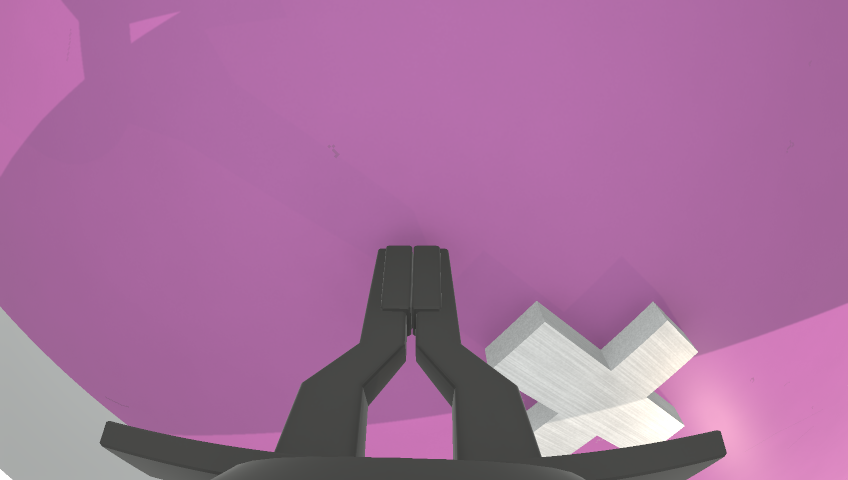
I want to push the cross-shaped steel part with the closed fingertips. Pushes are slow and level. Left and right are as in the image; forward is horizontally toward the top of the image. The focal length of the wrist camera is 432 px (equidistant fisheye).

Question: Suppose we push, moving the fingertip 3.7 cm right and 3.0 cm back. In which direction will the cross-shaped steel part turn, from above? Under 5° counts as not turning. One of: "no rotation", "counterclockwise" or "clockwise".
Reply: no rotation
